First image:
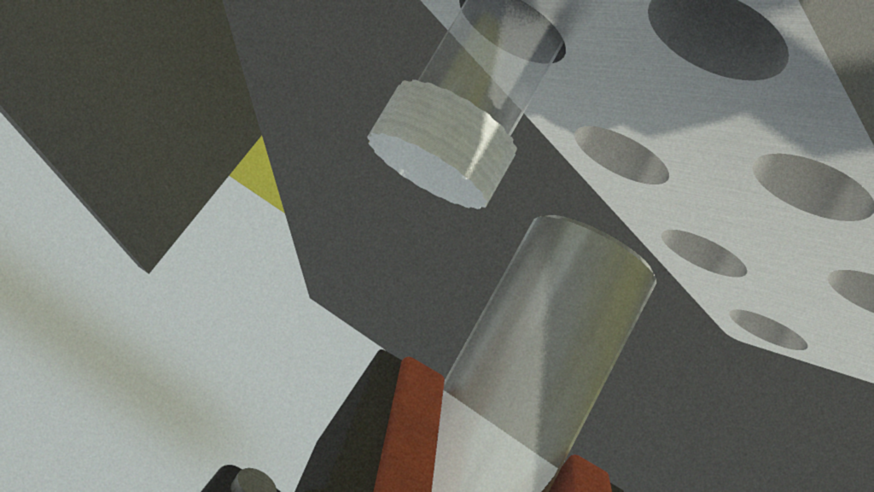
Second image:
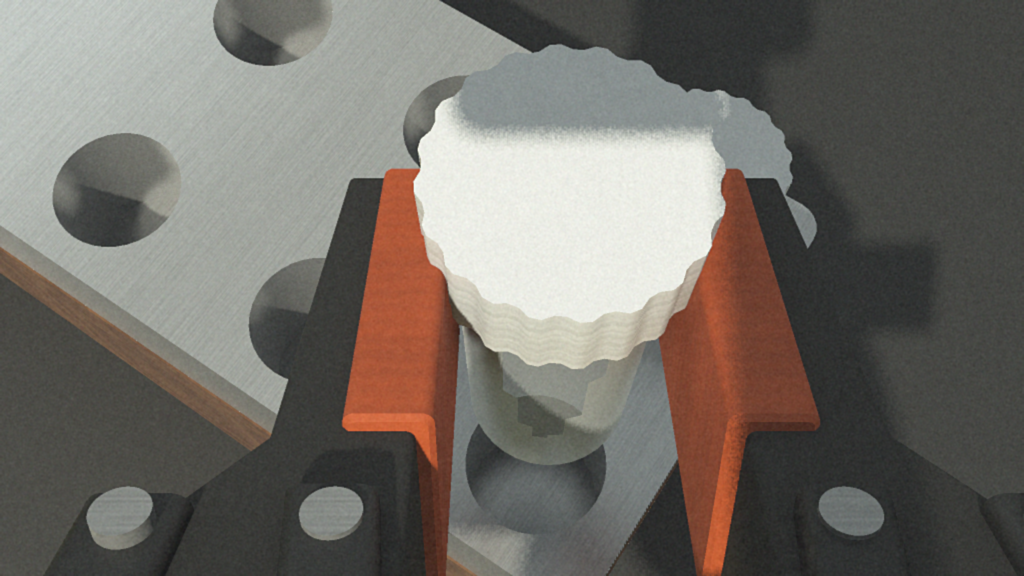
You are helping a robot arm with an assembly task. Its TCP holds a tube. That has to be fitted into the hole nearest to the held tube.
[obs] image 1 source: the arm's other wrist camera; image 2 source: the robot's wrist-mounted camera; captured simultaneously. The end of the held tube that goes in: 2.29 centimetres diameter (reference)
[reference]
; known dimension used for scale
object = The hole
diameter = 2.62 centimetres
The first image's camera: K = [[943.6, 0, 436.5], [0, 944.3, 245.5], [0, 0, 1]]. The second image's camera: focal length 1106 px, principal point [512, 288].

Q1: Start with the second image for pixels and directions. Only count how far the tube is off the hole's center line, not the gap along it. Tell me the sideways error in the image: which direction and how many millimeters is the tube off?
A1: Right, 0.9 mm
